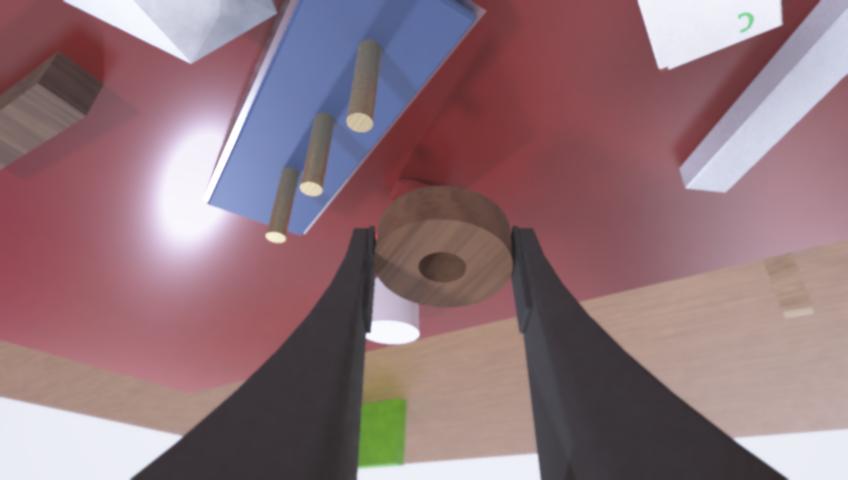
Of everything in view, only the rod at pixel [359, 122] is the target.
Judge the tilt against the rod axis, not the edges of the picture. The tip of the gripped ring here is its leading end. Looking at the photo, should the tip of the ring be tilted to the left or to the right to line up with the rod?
To the left.
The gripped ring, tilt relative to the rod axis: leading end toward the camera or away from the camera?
away
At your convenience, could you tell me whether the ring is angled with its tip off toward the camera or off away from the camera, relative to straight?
Away
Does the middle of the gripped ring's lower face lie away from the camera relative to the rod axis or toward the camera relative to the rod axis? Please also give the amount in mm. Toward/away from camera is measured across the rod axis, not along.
toward, 8.2 mm
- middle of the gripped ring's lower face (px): [443, 233]
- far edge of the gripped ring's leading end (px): [435, 273]
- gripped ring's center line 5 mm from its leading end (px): [443, 253]
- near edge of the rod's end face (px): [359, 113]
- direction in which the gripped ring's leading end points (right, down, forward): [0.07, -0.74, 0.67]
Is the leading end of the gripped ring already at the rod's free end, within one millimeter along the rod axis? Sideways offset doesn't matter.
no
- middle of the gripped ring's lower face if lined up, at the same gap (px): [341, 247]
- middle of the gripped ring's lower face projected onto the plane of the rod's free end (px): [446, 104]
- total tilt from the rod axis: 10 degrees
